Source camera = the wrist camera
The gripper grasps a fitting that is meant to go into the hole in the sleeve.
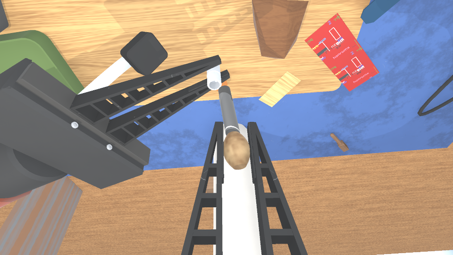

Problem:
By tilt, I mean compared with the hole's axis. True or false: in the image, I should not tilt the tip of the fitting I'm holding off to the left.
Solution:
True
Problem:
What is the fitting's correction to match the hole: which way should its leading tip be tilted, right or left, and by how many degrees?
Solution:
Right, 4 degrees
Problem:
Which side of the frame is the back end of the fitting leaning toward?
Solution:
Right
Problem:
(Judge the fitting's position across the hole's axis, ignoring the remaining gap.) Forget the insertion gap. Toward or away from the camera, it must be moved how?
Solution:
Away from the camera
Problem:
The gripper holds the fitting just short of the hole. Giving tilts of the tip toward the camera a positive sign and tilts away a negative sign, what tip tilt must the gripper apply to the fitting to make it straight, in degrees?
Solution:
-7°
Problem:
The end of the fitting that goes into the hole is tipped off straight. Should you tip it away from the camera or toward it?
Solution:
away
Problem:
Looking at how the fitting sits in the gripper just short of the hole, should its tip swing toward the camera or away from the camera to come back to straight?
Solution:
Its tip should swing 7° away from the camera.
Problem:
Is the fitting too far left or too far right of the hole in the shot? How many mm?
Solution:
Right, 5.8 mm
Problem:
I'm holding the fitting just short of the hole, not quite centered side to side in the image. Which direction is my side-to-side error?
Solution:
Rightward.
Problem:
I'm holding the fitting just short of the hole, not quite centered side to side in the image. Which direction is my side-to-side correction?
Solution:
Leftward.
